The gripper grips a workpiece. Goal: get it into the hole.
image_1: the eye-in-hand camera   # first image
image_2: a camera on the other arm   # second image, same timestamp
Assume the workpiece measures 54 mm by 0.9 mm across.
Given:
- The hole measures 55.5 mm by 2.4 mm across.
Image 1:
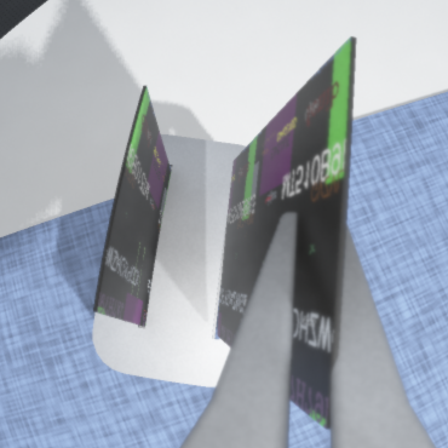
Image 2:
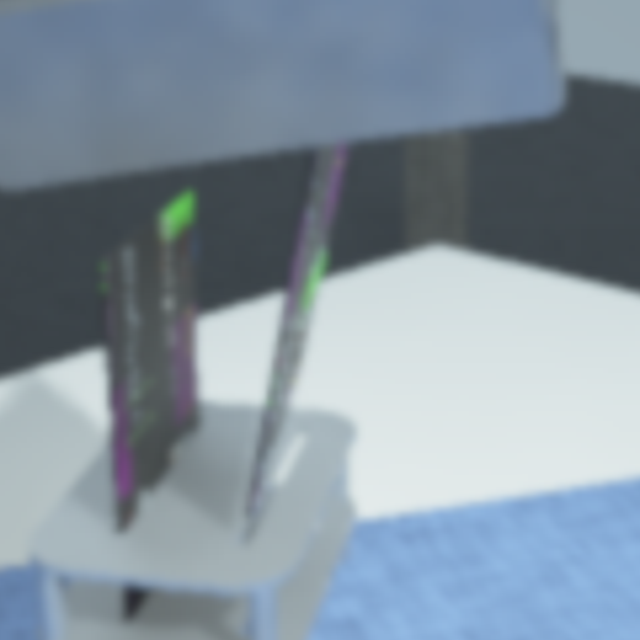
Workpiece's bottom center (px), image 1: [225, 247]
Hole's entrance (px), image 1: [225, 253]
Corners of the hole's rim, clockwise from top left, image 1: [233, 173], [240, 174], [219, 339], [211, 338]
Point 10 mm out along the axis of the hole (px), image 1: [225, 246]
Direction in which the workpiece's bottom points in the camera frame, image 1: [-0.37, 0.20, 0.91]
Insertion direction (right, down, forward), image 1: [-0.18, 0.39, 0.91]
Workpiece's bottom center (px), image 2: [275, 439]
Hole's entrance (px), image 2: [275, 480]
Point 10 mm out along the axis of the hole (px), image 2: [274, 434]
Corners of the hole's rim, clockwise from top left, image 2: [299, 426], [309, 427], [247, 545], [234, 544]
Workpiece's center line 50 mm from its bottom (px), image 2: [318, 211]
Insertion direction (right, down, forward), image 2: [-0.01, 0.94, 0.34]
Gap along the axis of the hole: 8.9 mm
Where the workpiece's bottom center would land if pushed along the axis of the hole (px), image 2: [276, 480]
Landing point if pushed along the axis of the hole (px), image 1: [226, 253]

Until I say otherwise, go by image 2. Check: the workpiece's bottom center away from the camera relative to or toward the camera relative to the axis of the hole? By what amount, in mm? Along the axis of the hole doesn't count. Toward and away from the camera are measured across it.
0.0 mm

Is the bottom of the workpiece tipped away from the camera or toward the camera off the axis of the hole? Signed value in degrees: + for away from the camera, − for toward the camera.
11.6

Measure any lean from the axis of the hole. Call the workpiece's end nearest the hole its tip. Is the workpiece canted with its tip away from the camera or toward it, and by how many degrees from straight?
Tip away from the camera, 11.6°

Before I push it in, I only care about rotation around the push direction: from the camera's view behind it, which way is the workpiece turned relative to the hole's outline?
Counterclockwise

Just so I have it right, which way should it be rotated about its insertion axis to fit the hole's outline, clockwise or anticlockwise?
Clockwise

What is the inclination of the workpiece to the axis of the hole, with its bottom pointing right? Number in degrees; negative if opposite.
-9.8

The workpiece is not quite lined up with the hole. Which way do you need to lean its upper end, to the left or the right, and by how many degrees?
To the left, 9.8°
